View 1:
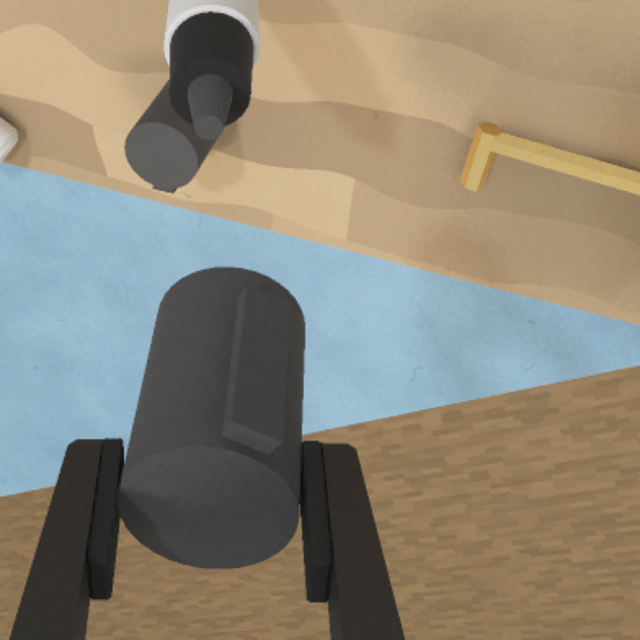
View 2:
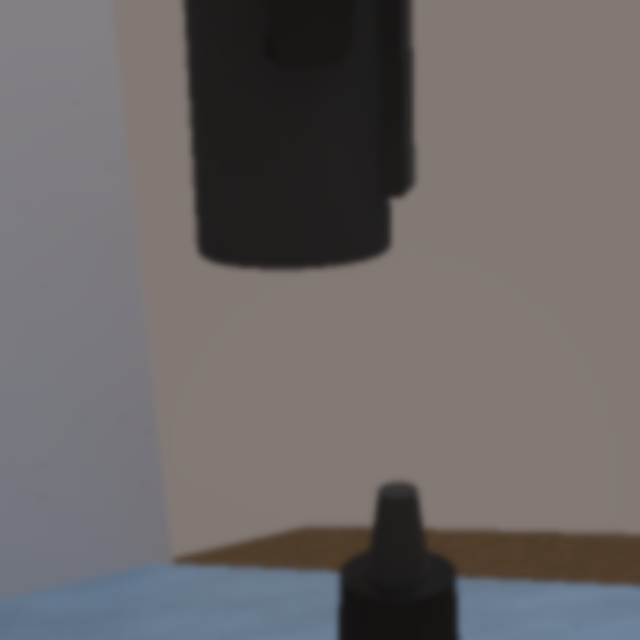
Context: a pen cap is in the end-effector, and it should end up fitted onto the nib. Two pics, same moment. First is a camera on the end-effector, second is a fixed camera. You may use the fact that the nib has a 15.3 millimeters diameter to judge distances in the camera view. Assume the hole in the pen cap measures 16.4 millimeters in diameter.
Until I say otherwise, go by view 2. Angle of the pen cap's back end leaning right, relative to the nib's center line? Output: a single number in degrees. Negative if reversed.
-0.9
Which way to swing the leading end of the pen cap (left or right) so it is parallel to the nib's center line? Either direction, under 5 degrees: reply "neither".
neither
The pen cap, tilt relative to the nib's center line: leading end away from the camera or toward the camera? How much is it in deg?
Toward, 5.0 degrees
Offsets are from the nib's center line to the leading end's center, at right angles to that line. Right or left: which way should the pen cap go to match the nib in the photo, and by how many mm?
Right, 11 mm
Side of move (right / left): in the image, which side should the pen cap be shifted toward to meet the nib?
Right
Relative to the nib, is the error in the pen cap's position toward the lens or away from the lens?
Toward the lens
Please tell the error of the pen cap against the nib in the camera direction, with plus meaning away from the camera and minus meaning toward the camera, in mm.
-6 mm
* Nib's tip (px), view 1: (208, 127)
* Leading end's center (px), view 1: (231, 323)
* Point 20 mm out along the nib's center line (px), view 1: (205, 204)
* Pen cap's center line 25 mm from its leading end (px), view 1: (211, 476)
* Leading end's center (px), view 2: (294, 249)
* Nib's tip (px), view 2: (398, 489)
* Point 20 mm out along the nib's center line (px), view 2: (398, 323)
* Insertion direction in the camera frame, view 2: [0.00, 0.92, 0.40]
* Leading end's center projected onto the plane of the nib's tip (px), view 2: (300, 514)
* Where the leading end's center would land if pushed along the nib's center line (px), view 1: (231, 191)
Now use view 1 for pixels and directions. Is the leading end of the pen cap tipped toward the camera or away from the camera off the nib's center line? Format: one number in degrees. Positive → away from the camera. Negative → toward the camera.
0.2
